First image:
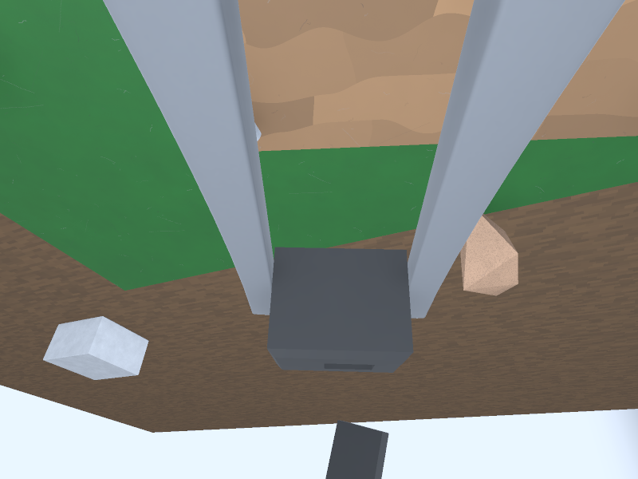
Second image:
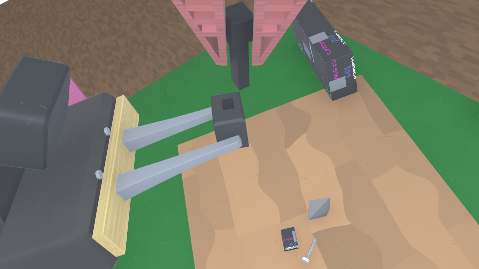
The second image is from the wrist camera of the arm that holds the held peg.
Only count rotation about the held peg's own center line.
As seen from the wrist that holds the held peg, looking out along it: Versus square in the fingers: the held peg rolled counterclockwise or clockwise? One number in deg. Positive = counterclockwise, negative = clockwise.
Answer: 27
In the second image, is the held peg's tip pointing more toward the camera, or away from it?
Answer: Away
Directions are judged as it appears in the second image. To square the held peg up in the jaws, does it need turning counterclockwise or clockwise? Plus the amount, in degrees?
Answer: Clockwise, 27 degrees
